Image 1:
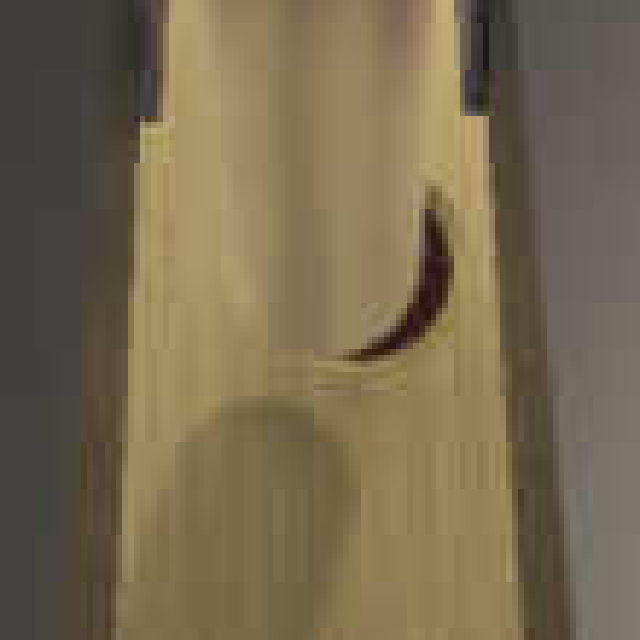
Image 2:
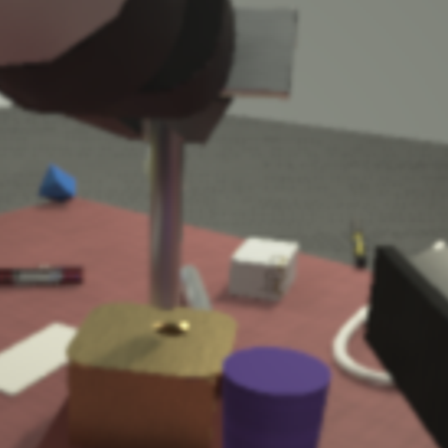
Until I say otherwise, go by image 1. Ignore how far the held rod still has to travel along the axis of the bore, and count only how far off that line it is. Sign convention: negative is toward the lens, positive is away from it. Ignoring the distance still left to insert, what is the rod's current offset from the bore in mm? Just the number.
-3.3
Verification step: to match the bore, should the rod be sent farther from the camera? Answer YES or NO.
YES
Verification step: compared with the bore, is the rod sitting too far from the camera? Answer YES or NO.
NO
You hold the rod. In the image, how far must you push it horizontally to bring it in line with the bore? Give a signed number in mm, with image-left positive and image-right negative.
-2.3 mm
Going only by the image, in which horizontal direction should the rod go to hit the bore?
Rightward
